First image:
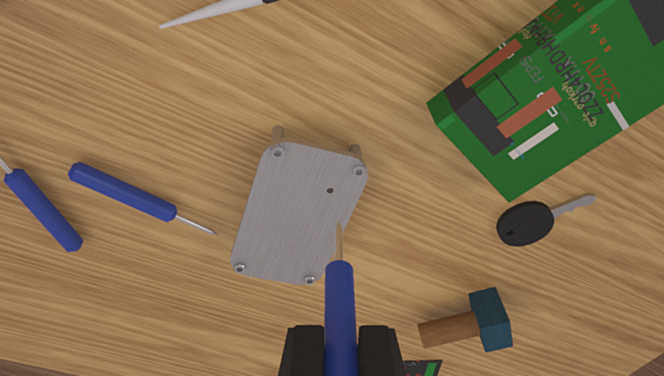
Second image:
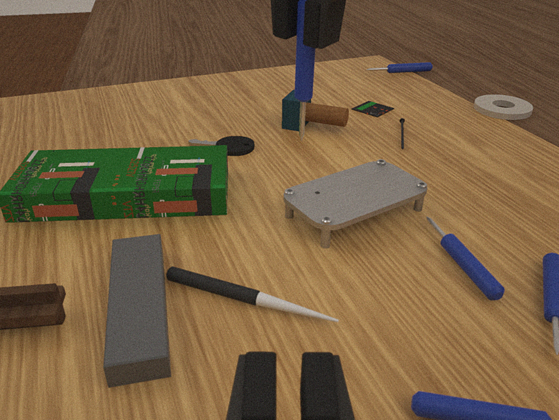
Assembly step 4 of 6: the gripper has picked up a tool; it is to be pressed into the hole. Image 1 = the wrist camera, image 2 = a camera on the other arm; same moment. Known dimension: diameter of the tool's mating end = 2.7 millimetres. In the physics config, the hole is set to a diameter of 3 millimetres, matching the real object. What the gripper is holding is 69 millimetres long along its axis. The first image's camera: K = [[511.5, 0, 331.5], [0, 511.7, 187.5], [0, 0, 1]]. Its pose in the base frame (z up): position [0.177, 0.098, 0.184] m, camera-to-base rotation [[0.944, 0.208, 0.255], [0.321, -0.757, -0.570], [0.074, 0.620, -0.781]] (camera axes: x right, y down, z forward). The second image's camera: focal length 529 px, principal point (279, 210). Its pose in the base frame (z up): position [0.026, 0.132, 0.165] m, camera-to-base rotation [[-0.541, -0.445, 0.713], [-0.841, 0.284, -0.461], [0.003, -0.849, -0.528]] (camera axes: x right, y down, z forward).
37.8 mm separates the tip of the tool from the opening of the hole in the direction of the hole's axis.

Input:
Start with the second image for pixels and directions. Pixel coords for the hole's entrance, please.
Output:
(317, 192)
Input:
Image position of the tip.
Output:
(301, 140)
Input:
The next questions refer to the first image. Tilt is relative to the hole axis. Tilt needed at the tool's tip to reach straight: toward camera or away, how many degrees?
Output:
Toward, 4°
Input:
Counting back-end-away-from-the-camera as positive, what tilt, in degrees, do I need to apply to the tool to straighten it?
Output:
4 degrees
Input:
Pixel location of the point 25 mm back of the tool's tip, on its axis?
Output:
(339, 272)
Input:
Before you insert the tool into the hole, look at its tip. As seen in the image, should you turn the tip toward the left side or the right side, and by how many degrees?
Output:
The left side, 4 degrees
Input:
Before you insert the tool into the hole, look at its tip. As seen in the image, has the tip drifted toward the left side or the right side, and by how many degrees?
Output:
The right side, 4 degrees
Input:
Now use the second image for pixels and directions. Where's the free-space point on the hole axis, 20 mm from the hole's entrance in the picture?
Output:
(318, 160)
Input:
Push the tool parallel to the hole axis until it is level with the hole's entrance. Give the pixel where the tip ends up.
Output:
(299, 204)
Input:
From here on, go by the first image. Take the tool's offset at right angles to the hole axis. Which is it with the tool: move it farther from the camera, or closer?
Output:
Move it farther from the camera, 16.6 mm.
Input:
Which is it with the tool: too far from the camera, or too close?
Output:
Too close to the camera, 16.6 mm.
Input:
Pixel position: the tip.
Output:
(338, 221)
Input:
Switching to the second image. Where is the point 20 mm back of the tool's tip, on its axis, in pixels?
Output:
(303, 104)
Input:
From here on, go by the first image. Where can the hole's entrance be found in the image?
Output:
(330, 190)
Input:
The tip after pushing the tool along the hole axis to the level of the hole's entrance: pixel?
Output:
(330, 158)
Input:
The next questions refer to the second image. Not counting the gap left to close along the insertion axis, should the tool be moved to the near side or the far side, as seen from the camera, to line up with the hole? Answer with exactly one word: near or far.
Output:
far
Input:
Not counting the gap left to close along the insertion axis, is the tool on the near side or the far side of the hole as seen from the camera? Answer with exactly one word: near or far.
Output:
near
